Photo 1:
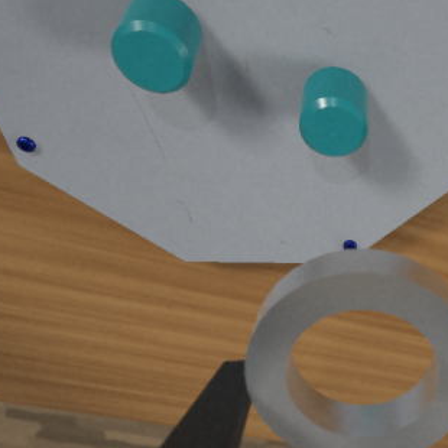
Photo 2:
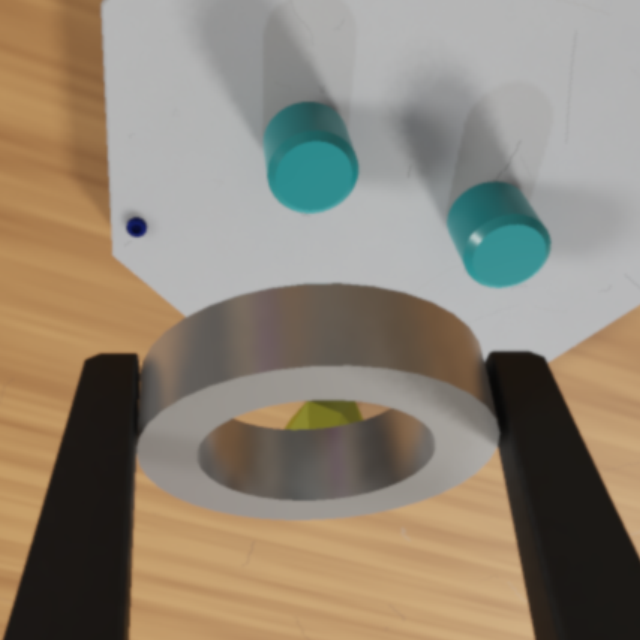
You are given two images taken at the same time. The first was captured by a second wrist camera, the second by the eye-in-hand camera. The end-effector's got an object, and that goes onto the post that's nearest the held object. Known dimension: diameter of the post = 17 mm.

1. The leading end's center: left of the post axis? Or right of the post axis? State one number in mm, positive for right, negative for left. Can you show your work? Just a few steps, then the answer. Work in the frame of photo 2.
Leading end at [308, 379], post at [313, 176]
Gap along the axis ≈ 63.8 mm
Pushed straight on, it lands at [273, 156]
Its miss has a component of 35.7 px left
Scale that way ≈ 5.53 px/mm
Offset = 35.7 / 5.53 = 6.5 mm
Final answer: -6.5

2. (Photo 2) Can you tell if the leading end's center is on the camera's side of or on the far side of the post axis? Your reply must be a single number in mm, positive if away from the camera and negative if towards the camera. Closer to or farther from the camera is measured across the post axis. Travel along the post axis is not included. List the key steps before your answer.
Photo 2: leading end at [308, 379], post at [313, 176]
Photo 1: leading end at [363, 347], post at [333, 132]
Let g be the gap along the axis, d the offset away from photo 2's camera, and s the offset to the right in photo 2
s ≈ -6.5 mm
In photo 2 it looks 23.5 mm out along the axis: 0.45 g + 0.89 d + 0.04 s = 23.5
In photo 1 it looks 38.4 mm out along the axis: 0.56 g - 0.78 d + 0.27 s = 38.4
Solving: g = 63.9 mm, d = -5.6 mm
Final answer: -5.6

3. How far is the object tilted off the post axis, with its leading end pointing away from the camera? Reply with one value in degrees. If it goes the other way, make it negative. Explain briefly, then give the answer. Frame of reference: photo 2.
If it were straight, the object would be seen about 40° from end-on
It's seen about 61° from end-on
Its rear end leans 61 - 40 = 21° away from the camera, so its leading end points towards the camera
Final answer: -21
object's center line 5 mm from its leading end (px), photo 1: [363, 362]
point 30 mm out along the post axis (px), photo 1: [328, 212]
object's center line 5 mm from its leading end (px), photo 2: [311, 416]
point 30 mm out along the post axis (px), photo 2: [334, 262]
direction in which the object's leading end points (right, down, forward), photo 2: [0.00, -0.82, 0.57]
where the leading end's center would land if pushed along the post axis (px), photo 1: [364, 146]
